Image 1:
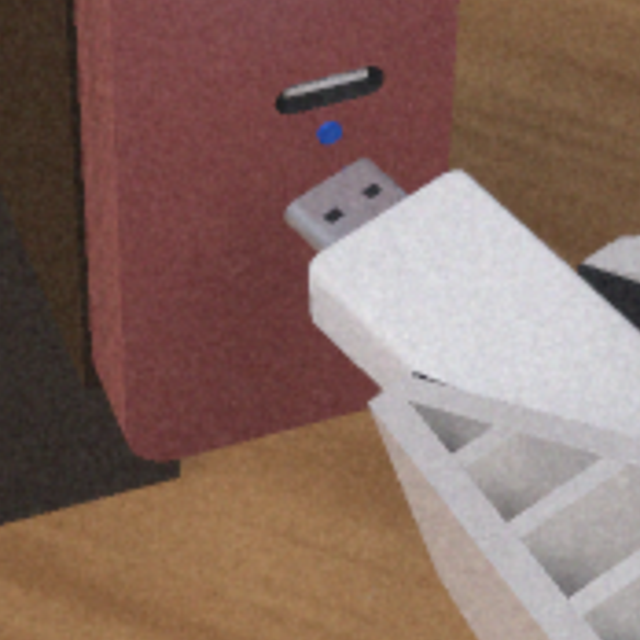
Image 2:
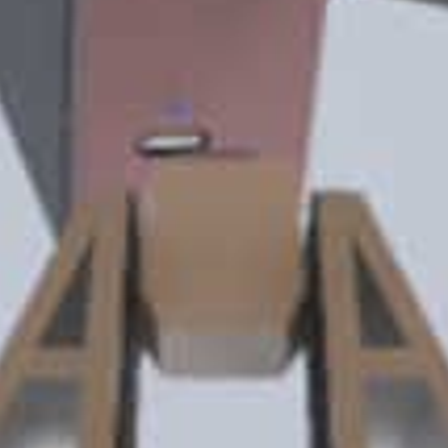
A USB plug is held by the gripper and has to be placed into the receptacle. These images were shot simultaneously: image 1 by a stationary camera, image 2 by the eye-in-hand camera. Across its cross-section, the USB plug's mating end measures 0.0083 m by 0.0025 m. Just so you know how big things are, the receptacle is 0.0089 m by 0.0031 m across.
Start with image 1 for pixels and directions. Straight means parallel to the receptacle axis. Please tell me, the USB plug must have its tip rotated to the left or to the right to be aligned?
To the right.
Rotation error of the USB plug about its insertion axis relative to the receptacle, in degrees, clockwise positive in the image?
-5
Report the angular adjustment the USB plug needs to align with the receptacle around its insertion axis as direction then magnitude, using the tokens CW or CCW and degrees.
CW 5
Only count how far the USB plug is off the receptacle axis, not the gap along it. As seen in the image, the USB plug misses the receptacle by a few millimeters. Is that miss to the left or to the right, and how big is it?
To the left, 3.5 mm
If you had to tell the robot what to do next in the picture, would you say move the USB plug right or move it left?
I'd say move it right.
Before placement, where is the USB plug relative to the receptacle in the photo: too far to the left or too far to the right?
It's too far to the left.
